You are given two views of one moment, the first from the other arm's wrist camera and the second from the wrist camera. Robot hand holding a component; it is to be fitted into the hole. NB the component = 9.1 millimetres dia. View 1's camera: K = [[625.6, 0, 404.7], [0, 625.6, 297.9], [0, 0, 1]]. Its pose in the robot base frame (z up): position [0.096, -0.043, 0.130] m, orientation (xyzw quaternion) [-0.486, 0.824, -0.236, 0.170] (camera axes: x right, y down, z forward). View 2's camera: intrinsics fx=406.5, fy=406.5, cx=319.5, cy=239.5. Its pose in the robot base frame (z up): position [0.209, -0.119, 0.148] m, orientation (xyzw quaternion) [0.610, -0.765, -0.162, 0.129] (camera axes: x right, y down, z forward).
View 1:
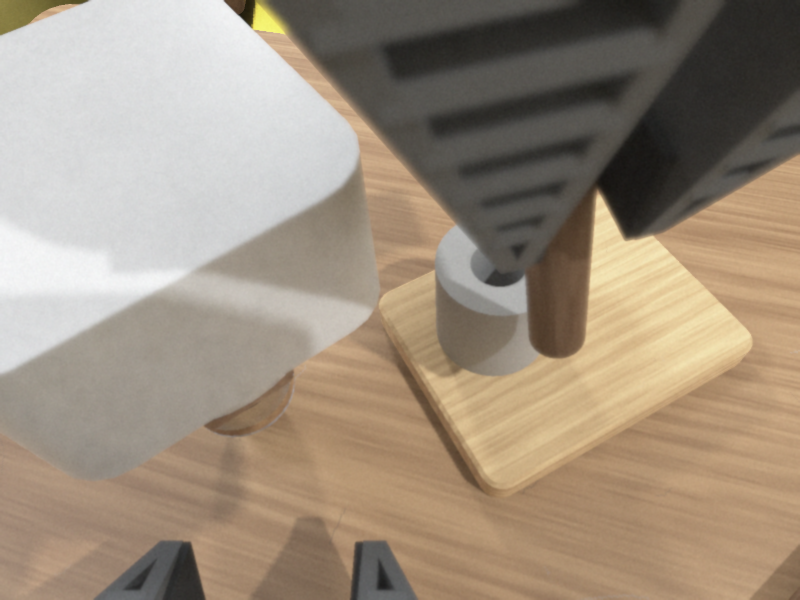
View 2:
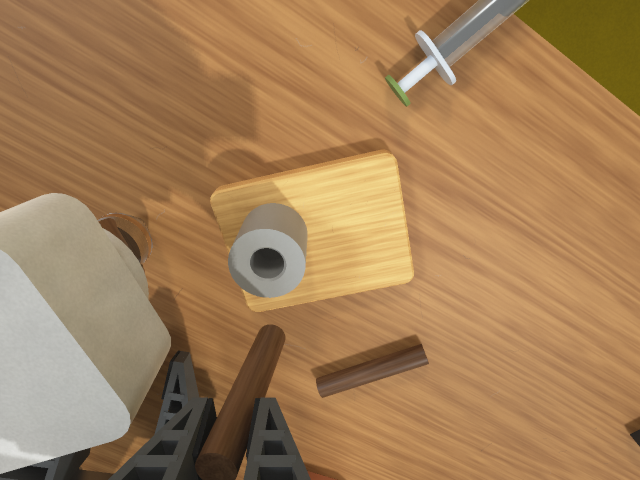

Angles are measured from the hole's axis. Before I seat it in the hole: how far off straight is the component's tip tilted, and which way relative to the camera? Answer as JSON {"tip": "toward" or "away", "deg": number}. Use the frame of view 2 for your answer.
{"tip": "away", "deg": 3}

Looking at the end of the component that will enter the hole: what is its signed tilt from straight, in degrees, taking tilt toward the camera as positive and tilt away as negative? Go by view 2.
-3°

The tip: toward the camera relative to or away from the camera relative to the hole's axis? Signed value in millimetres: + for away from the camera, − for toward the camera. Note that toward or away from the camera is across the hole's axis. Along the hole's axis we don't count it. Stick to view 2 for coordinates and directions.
21.4

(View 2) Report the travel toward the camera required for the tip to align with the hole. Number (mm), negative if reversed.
21.4

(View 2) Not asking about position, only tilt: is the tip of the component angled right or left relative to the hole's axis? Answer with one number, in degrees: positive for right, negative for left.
8

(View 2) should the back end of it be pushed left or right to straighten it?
right

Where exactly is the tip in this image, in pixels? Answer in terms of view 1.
(556, 334)

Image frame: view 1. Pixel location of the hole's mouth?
(498, 261)

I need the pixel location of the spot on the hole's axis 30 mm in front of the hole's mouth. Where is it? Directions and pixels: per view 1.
(513, 144)

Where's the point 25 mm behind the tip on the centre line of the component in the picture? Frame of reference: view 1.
(557, 233)

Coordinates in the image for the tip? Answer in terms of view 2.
(271, 336)

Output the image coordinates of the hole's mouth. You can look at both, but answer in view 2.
(266, 264)

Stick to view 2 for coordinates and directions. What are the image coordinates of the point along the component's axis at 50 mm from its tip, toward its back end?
(217, 467)

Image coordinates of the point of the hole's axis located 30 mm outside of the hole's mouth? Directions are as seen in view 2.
(252, 319)

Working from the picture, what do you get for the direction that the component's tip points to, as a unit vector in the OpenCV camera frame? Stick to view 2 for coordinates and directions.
[0.12, -0.33, 0.94]

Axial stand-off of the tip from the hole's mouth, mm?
7.8 mm

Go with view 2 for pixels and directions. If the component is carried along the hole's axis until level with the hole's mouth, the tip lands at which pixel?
(274, 322)

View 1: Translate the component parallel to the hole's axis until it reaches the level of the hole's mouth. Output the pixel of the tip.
(550, 357)

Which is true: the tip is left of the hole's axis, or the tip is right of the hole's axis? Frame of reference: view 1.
right
